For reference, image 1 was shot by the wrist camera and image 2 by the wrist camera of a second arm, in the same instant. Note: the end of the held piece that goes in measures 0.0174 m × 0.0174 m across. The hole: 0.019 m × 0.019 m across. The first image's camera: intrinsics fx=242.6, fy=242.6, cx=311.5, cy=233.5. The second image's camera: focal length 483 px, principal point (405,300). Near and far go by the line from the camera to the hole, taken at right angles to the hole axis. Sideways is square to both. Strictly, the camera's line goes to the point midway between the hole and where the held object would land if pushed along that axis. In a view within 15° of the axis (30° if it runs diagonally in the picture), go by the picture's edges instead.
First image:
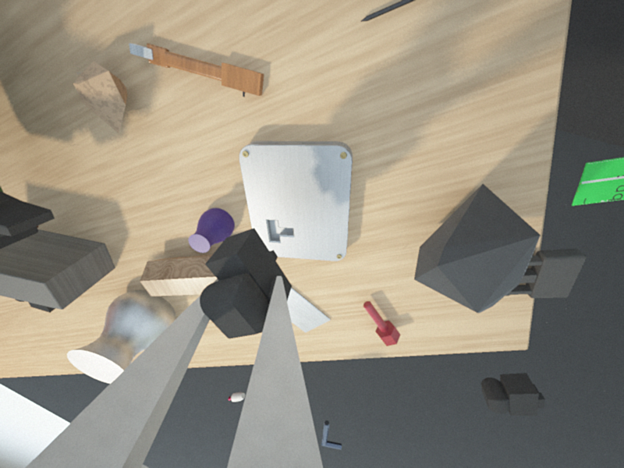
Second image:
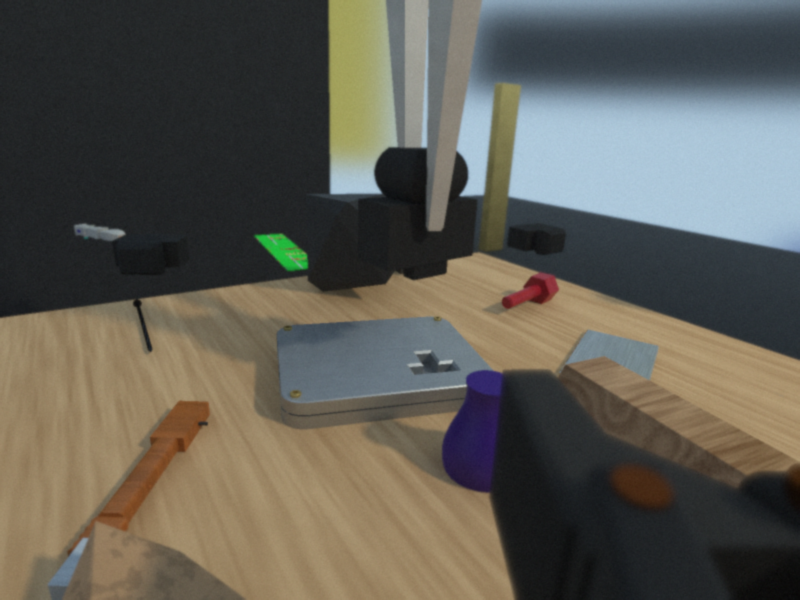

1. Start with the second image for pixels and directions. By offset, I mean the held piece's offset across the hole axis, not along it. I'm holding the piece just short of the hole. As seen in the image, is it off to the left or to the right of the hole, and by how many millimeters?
To the left, 8.0 mm

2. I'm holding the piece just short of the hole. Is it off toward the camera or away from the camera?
It's off toward the camera.

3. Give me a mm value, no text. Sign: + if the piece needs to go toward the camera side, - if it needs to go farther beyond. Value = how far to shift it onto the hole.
-1.3
